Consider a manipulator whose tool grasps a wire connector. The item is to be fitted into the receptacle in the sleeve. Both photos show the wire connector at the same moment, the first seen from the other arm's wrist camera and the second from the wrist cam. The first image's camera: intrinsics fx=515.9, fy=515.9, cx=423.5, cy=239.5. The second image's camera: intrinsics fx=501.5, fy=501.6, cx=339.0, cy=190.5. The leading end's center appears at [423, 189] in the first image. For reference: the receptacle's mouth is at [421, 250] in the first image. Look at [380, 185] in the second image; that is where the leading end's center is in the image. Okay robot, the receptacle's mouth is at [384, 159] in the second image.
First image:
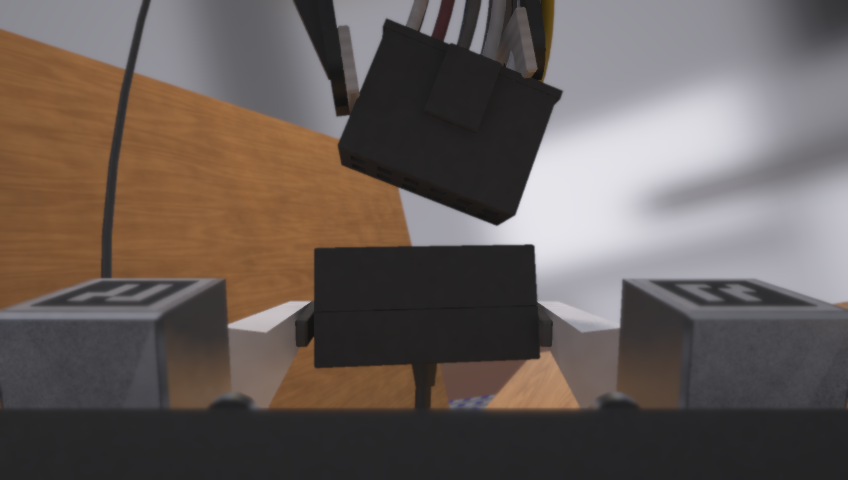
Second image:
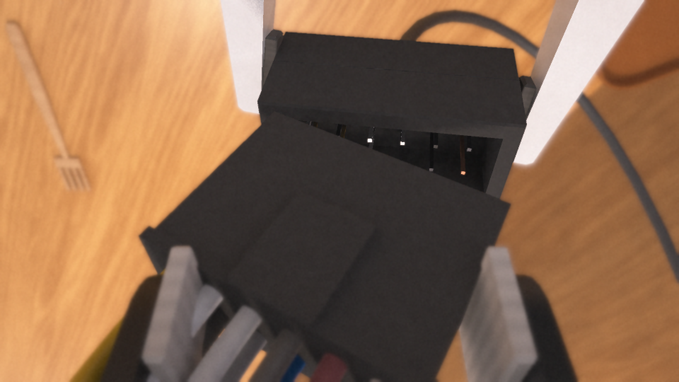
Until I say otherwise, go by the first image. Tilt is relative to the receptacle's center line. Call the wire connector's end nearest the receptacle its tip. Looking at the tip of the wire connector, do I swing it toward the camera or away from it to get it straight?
Away

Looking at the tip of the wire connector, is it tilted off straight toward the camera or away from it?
Toward

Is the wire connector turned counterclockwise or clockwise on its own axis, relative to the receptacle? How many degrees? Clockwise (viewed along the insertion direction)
0°

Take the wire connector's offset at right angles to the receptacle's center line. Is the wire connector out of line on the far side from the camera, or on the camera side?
On the camera side, 6.5 mm.

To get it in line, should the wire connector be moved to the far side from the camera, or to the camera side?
To the far side from the camera, 6.5 mm.

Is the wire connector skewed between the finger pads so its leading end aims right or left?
left

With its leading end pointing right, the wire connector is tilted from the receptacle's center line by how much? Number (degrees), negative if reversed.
-22
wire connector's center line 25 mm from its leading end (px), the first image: [462, 88]
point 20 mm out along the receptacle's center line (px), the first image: [419, 164]
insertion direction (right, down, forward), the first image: [0.03, 0.99, -0.11]
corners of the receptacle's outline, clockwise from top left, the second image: [276, 118], [503, 138], [484, 197], [283, 176]
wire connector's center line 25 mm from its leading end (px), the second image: [294, 308]
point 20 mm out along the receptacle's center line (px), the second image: [374, 246]
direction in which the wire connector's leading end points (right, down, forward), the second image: [0.50, -0.65, 0.57]
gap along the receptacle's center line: 0.0126 m
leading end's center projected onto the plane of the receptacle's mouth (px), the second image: [386, 132]
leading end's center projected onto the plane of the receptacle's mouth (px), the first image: [424, 247]

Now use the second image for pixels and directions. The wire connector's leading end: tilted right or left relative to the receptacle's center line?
right

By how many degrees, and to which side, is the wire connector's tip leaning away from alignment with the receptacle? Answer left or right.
22 degrees, right

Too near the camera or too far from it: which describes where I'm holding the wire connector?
Too near the camera.

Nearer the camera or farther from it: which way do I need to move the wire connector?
Farther from it.

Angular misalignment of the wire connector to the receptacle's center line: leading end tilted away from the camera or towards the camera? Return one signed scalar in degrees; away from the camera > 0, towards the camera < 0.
-1
